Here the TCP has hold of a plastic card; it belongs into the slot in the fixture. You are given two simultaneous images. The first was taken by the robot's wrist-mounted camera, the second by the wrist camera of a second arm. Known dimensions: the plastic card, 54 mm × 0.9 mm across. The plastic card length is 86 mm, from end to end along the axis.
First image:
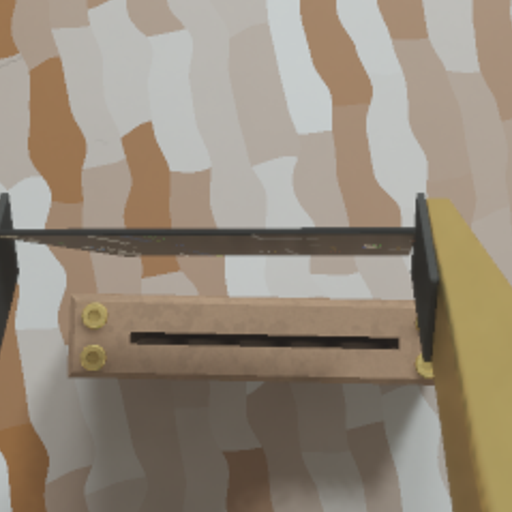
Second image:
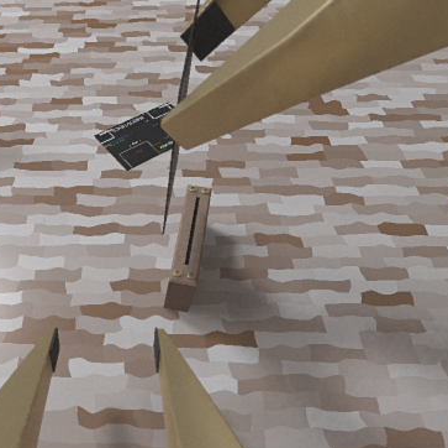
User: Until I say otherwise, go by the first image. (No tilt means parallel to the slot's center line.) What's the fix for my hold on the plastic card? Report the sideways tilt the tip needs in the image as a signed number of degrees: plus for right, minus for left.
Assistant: -6°
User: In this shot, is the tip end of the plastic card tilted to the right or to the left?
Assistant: It's tilted to the right.
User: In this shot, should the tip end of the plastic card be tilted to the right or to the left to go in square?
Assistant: It should be tilted to the left.
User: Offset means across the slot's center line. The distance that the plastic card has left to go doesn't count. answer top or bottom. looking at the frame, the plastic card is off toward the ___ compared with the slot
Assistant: top
